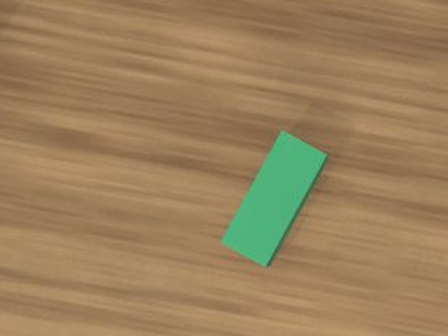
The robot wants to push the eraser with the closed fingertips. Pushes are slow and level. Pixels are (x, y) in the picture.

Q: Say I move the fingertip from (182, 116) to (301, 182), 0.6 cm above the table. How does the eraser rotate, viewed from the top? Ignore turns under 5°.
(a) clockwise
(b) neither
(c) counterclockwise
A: a

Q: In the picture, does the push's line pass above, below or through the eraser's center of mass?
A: Above it

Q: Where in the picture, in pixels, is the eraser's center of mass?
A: (276, 199)

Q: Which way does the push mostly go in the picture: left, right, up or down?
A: right
